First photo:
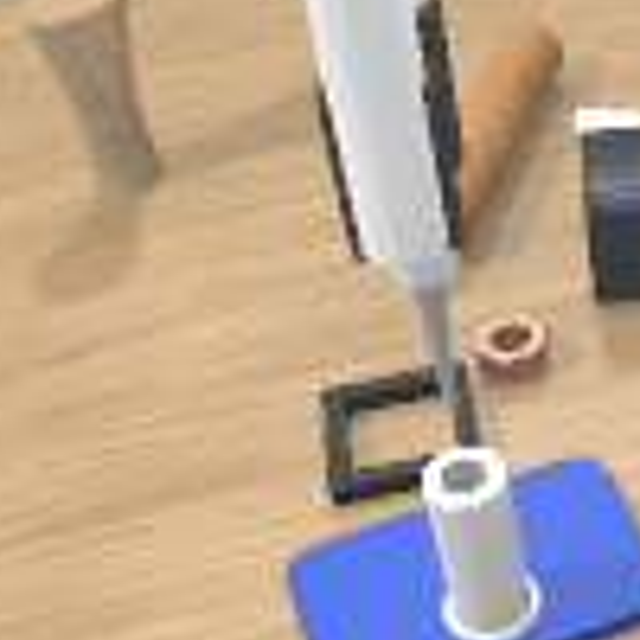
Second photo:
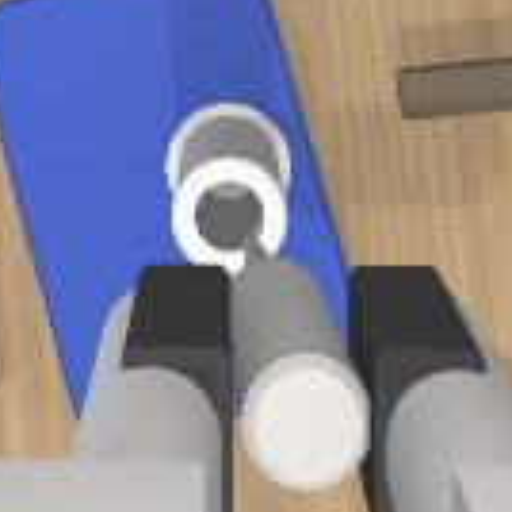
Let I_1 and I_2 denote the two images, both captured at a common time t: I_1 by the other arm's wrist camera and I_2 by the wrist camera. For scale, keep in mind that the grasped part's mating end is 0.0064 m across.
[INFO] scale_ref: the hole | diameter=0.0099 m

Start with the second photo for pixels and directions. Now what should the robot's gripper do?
Tilt the grasped part's tail end 2.8° to the left, pivoting on its tip. Shift the grasped part 2.7 mm to the left. Then guide it straight in.

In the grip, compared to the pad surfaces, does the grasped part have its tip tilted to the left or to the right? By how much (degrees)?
Left, 2.8°
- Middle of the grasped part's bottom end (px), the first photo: (455, 424)
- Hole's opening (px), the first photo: (463, 475)
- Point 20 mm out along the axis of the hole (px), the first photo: (447, 399)
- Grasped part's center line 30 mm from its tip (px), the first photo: (431, 302)
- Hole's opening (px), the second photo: (229, 216)
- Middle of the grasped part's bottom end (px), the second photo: (249, 236)
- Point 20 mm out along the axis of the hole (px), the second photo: (230, 249)
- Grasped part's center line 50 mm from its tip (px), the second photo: (281, 339)
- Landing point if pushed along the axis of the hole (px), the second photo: (248, 210)
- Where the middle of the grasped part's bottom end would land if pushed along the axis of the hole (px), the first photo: (468, 485)

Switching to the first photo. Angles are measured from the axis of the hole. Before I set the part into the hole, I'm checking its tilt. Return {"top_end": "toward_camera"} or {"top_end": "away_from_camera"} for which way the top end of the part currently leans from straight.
{"top_end": "toward_camera"}
